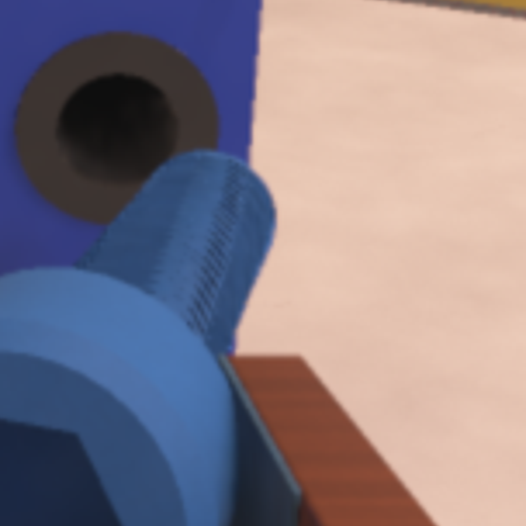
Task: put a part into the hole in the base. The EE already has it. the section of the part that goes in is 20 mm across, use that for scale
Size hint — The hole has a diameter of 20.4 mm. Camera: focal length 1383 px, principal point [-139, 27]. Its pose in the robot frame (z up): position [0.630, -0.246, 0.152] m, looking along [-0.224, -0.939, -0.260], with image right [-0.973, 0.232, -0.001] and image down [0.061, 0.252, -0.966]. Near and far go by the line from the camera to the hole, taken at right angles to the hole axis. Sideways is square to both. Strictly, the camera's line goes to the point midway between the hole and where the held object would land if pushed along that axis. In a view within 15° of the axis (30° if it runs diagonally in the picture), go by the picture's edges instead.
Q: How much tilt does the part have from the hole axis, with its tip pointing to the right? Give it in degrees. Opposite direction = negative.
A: +14
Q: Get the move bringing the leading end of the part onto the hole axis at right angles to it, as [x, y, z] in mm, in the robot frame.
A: [9.8, -2.9, 2.8]
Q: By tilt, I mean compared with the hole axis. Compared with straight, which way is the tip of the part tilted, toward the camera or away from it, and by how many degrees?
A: Away from the camera, 15°
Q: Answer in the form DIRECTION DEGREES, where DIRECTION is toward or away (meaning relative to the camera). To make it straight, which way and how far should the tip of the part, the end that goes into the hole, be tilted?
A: toward 15
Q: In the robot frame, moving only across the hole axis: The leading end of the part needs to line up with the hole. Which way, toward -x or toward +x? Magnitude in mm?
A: +x, 10 mm
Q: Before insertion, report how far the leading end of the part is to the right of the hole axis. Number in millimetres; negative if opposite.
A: +8
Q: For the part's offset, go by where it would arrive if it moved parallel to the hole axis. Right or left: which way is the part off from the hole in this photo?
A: It's off to the right.
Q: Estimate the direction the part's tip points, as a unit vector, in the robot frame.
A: [-0.58, -0.80, -0.13]
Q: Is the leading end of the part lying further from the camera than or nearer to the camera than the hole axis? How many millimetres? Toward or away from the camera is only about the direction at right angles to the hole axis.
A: Further, 7 mm
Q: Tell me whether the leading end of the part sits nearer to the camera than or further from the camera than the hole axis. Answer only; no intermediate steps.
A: Further
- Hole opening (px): [116, 131]
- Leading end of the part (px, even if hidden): [210, 214]
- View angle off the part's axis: 16°
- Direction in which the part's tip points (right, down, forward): [0.38, -0.11, 0.92]
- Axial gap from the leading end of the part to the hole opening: 28 mm
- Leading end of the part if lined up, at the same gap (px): [140, 195]
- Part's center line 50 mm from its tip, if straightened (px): [293, 387]
